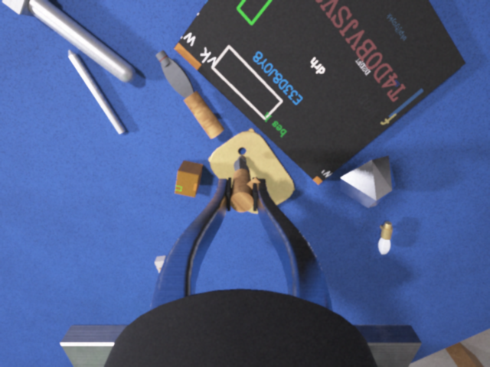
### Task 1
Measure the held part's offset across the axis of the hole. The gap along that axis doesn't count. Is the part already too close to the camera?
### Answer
No
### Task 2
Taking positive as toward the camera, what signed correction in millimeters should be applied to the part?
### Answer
+3.7 mm
